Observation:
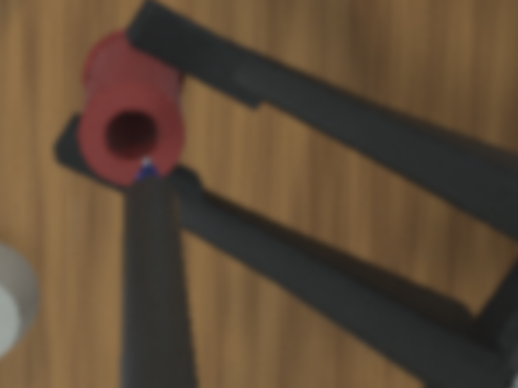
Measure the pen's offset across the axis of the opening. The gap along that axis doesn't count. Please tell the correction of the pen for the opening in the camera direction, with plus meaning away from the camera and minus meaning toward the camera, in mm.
-4.5 mm

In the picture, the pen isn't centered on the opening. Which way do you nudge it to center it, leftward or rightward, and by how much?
Leftward, 2.8 mm
